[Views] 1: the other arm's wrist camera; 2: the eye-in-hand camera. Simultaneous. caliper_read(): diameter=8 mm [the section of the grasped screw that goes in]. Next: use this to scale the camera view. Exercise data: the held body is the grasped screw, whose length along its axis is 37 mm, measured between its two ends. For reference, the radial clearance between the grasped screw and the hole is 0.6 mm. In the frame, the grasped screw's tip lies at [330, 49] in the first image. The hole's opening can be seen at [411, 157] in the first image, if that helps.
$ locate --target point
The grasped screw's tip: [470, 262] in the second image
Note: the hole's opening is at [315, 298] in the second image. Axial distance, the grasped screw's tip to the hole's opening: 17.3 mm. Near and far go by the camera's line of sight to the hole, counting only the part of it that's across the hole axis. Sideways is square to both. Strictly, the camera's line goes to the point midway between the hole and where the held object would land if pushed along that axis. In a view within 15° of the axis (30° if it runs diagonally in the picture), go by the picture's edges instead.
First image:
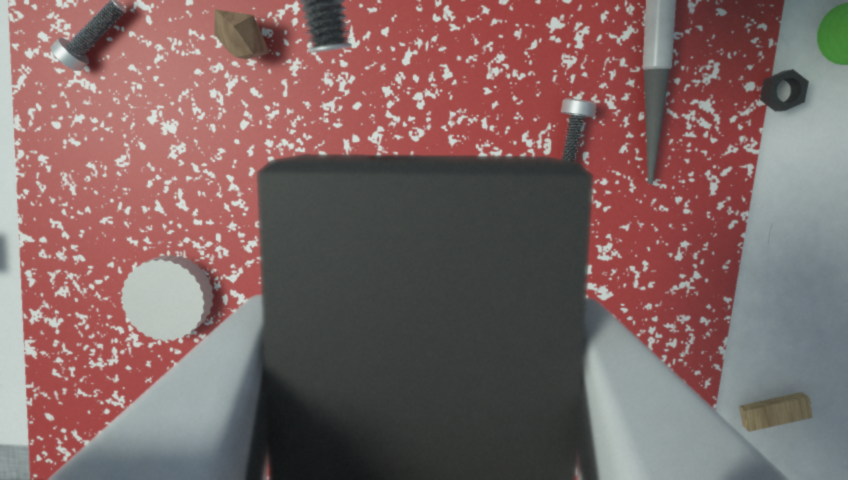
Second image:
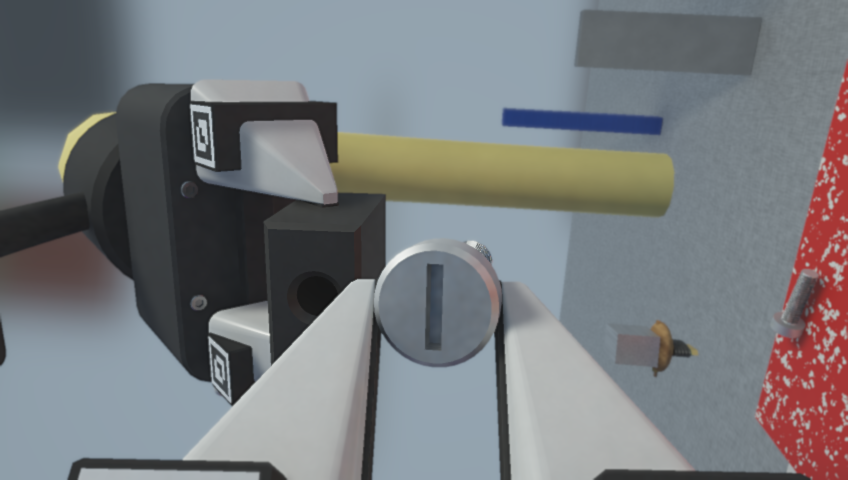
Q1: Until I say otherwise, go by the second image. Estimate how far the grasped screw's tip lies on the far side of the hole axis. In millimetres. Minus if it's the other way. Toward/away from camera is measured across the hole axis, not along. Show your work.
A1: The second image: leading end at [470, 262], hole at [315, 298]
The first image: leading end at [330, 49], hole at [411, 157]
Let g be the gap along the axis, d the offset away from the second image's camera, and s the offset to the right in the second image
s ≈ 24.8 mm
In the second image it looks -21.0 mm out along the axis: 0.42 g + 0.88 d - 0.2 s = -21.0
In the first image it looks 18.7 mm out along the axis: 1.0 g - 0.02 d + 0.04 s = 18.7
Solving: g = 17.2 mm, d = -26.4 mm
So: -26.4
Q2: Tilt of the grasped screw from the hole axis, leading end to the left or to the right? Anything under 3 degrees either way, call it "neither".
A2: right
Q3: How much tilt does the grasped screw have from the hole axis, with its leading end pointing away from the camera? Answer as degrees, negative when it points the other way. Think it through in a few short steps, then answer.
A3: If it were straight, the grasped screw would be seen about 17° from end-on
It's seen about 11° from end-on
Its tail end leans 17 - 11 = 6° nearer to the camera, so its leading end points further from the camera
So: 6
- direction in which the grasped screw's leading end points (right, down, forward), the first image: [0.13, 0.95, 0.29]
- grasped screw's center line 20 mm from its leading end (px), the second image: [454, 281]
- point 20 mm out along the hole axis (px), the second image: [287, 336]
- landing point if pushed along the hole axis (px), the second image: [471, 237]
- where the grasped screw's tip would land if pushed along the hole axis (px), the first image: [332, 149]
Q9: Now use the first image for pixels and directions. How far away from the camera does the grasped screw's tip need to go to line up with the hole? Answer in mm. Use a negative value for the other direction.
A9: -34.4
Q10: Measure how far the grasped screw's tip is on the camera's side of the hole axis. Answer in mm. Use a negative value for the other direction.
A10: -34.4
